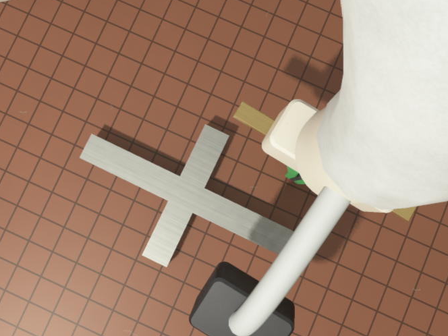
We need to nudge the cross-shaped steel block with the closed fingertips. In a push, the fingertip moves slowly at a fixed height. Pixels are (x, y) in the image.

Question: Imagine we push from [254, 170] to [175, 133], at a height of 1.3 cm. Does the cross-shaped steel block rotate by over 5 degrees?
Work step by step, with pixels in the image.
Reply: In the image, it goes mostly left.
The center of mass is at [186, 194].
The push's line passes above the center of mass.
Pushing left, above the center of mass, turns it counterclockwise.
Answer: Yes
